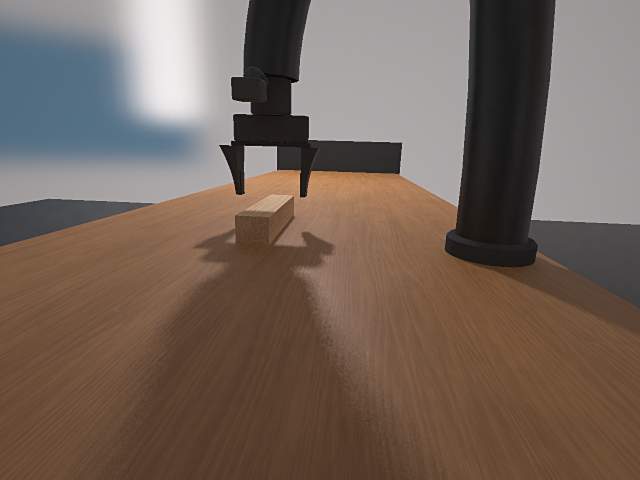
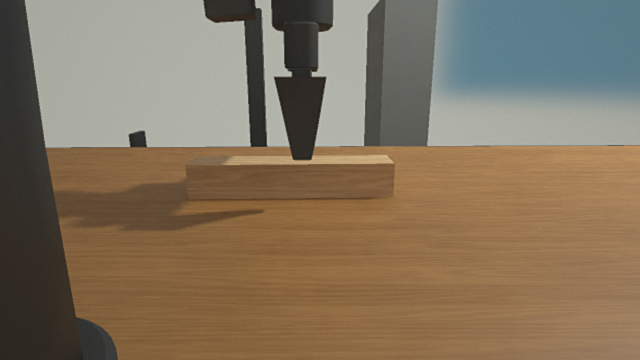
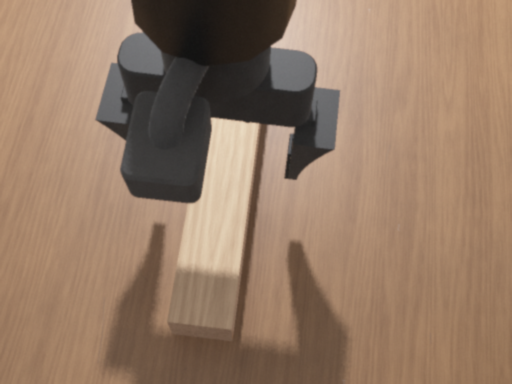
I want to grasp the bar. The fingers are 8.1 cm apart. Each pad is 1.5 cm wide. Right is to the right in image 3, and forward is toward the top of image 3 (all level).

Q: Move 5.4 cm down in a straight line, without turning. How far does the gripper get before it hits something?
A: About 4.2 cm
